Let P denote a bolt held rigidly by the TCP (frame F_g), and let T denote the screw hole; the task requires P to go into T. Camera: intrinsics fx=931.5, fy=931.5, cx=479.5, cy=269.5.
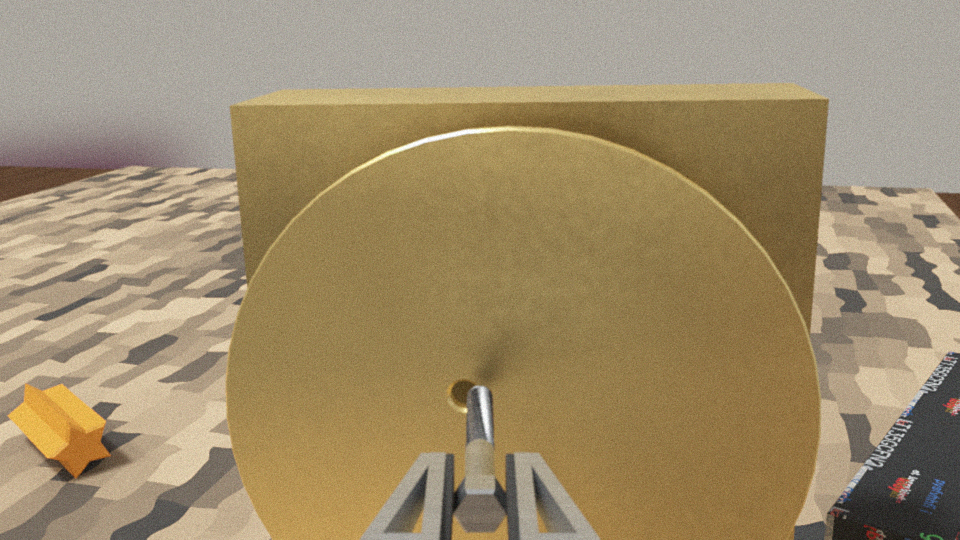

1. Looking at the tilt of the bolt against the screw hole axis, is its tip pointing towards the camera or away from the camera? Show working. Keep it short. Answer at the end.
Tip at (479, 396)
30 mm back along its center line: (479, 486)
If it were straight, that would be at (457, 474)
The difference has a component of 5.6 px away from the camera
At about 5.59 px/mm, that's 5.6 / 5.59 = 1.0 mm
Its rear end leans asin(1.0 / 30) = 2° that way, so its tip points towards the camera
Answer: towards
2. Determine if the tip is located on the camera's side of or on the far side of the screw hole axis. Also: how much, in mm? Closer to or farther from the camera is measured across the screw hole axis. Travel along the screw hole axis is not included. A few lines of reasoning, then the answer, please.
Tip at (479, 396), screw hole at (464, 395)
Gap along the axis ≈ 5.1 mm
Pushed straight in, it lands at (483, 385)
Its miss has a component of 15.0 px towards the camera
Scale that way ≈ 4.7 px/mm
Offset = 15.0 / 4.7 = 3.2 mm
Answer: 3.2 mm to the camera's side
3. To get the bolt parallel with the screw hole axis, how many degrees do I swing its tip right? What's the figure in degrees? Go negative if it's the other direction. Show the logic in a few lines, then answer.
Tip at (479, 396)
30 mm back along its center line: (479, 486)
If it were straight, that would be at (457, 474)
The difference has a component of 24.7 px right
At about 6.31 px/mm, that's 24.7 / 6.31 = 3.9 mm
Its rear end leans asin(3.9 / 30) = 7° that way, so its tip points left
Answer: 7
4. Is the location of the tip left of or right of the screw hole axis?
right
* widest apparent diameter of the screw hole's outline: 30 px
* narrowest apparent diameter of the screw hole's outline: 27 px
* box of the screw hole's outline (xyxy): [449, 382, 479, 409]
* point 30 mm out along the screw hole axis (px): (440, 470)
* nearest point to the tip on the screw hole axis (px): (461, 406)
